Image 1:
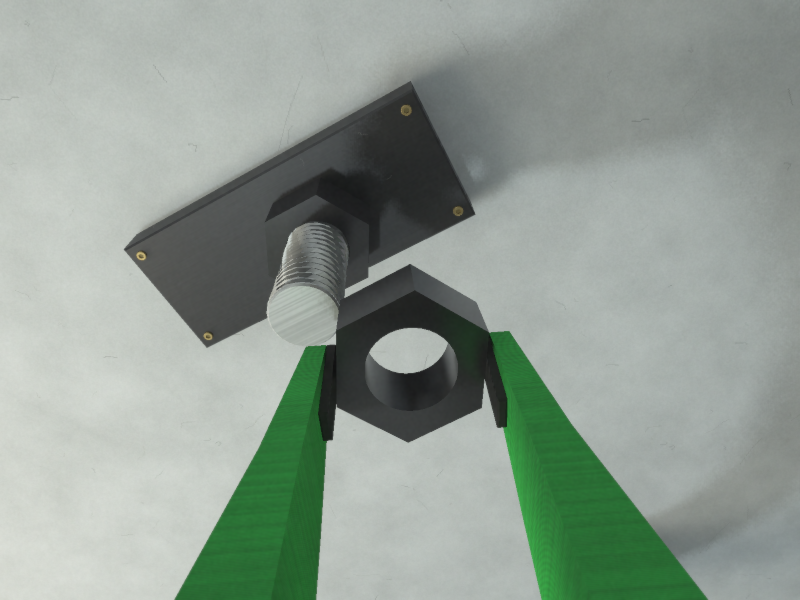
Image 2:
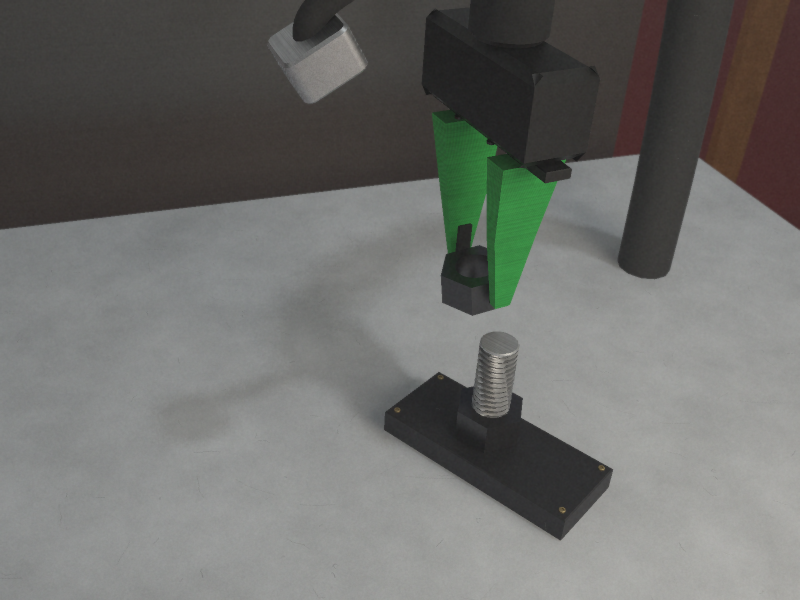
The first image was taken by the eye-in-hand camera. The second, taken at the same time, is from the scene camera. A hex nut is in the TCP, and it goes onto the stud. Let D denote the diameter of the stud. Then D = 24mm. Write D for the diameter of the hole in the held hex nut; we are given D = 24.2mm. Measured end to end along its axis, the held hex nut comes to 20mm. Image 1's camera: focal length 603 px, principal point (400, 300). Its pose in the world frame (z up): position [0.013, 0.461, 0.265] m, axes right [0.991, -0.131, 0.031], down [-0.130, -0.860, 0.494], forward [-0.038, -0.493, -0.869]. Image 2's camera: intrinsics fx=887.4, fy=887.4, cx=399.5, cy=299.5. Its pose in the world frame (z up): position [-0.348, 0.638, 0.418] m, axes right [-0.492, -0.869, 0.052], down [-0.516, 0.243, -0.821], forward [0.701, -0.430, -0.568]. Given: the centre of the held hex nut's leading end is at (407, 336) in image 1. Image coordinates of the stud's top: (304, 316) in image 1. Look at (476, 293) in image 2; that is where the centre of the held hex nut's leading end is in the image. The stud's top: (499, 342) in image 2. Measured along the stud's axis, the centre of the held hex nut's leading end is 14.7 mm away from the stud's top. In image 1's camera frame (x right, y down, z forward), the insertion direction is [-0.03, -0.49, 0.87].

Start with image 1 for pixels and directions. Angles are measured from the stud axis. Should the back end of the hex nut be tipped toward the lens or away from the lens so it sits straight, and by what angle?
Away from the lens, 8°

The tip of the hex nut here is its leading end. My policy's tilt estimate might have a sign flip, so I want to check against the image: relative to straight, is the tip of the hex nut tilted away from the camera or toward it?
The tip is tilted away from the camera.

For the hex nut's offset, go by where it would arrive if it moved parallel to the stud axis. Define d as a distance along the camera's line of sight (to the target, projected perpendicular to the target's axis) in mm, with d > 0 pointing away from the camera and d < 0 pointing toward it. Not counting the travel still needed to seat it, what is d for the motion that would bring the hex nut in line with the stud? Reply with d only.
4.6

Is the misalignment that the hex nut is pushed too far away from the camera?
No
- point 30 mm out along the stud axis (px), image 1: (292, 375)
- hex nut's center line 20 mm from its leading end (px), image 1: (411, 369)
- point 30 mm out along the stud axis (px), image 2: (505, 300)
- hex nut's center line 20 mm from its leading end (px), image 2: (475, 266)
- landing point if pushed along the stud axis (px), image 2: (473, 313)
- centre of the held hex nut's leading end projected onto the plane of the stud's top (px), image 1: (405, 310)
